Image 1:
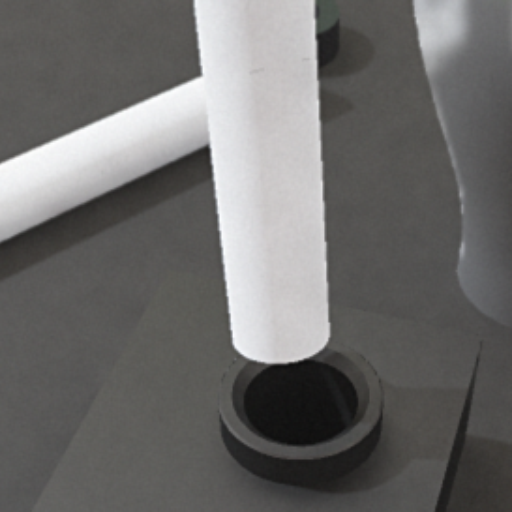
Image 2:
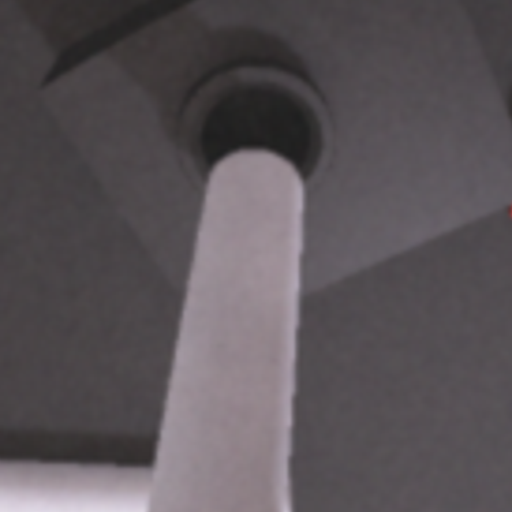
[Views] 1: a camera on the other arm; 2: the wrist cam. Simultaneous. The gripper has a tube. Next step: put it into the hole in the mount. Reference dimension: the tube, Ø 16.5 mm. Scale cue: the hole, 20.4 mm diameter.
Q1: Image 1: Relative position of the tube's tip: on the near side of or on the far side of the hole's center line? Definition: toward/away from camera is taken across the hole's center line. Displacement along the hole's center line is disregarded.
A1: Far side
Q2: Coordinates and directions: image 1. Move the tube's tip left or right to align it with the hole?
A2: Right
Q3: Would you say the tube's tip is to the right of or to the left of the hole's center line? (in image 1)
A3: Left
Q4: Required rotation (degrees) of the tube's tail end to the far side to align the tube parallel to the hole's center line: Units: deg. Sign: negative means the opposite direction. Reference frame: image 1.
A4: -12
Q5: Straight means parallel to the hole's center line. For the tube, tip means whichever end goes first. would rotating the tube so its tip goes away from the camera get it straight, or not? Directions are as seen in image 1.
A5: yes
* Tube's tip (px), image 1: [281, 335]
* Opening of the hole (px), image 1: [300, 393]
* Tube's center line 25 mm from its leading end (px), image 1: [270, 202]
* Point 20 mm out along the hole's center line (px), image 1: [299, 311]
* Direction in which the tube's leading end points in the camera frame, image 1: [0.03, 0.77, 0.63]
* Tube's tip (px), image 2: [255, 190]
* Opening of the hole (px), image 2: [256, 143]
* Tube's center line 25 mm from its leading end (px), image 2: [244, 278]
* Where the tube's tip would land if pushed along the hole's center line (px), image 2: [252, 169]
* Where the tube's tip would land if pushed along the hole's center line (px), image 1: [282, 375]
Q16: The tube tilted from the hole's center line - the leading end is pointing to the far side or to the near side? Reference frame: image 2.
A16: Near side
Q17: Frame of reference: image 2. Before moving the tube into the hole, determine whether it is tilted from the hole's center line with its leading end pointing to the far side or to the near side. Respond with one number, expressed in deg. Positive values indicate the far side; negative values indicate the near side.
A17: -10
